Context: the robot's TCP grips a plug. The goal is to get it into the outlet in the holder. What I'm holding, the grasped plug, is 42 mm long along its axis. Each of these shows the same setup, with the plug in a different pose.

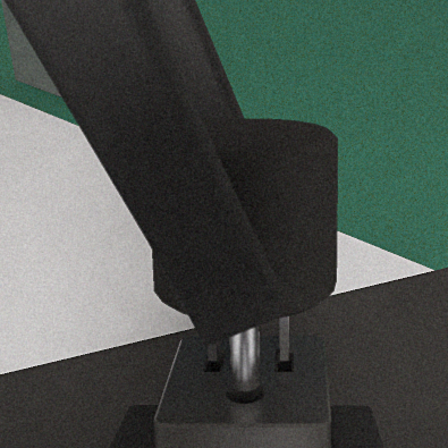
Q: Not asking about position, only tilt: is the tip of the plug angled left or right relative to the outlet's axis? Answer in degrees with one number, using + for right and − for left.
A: 0
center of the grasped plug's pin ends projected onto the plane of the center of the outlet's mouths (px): (247, 374)
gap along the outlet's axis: 1.2 mm

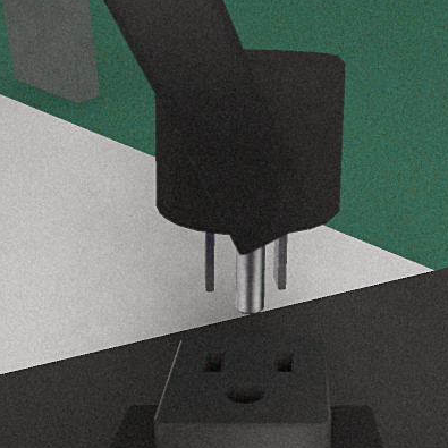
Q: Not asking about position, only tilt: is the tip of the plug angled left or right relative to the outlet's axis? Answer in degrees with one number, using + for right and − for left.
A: -2
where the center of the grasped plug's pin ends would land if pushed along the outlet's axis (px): (248, 368)
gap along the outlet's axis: 13.7 mm

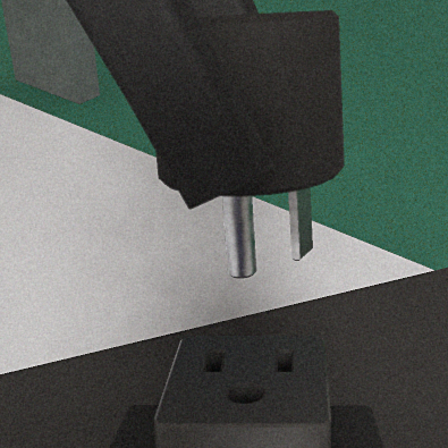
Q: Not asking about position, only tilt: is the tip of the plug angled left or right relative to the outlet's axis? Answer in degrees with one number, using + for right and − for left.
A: 3
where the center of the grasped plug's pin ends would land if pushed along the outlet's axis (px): (259, 367)
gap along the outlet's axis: 19.9 mm

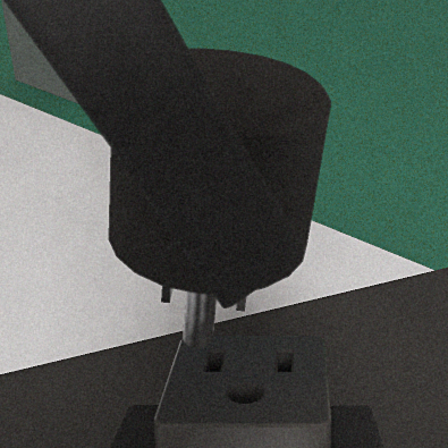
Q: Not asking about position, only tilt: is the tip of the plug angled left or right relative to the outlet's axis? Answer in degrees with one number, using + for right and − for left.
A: -6
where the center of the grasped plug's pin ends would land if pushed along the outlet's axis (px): (203, 384)
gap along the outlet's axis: 12.7 mm

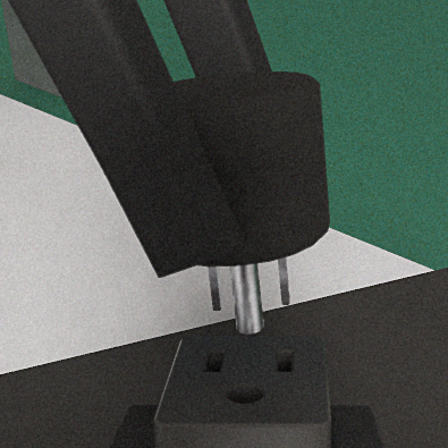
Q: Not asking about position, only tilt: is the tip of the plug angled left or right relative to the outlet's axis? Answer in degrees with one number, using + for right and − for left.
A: 5
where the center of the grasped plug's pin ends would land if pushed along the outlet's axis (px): (252, 356)
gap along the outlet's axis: 8.5 mm

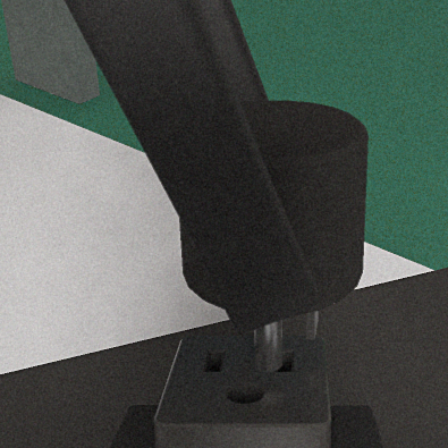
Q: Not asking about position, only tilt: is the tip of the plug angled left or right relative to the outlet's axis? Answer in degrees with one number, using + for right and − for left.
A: 0
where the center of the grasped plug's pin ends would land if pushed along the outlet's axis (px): (274, 360)
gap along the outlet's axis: 3.1 mm

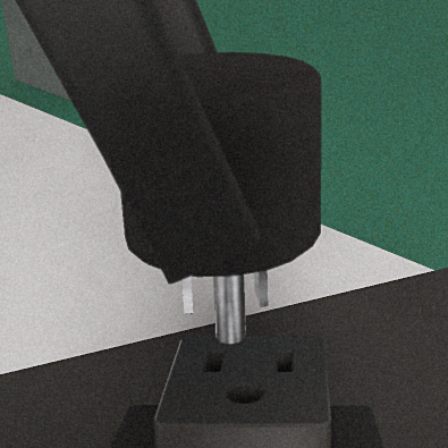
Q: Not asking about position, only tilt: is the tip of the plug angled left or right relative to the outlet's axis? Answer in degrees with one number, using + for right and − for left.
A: 1
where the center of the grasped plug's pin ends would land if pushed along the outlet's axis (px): (229, 385)
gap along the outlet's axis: 12.4 mm

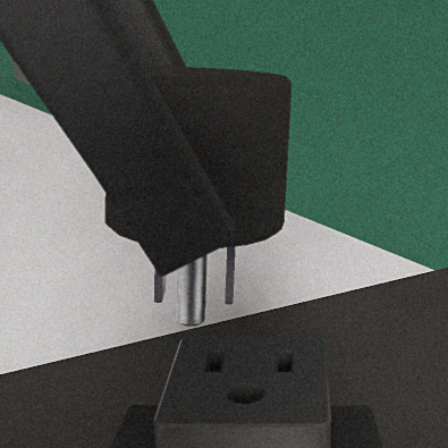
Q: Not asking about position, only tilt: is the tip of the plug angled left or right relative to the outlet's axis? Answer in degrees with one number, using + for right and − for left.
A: -4
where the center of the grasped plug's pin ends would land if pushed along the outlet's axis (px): (194, 362)
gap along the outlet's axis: 10.5 mm
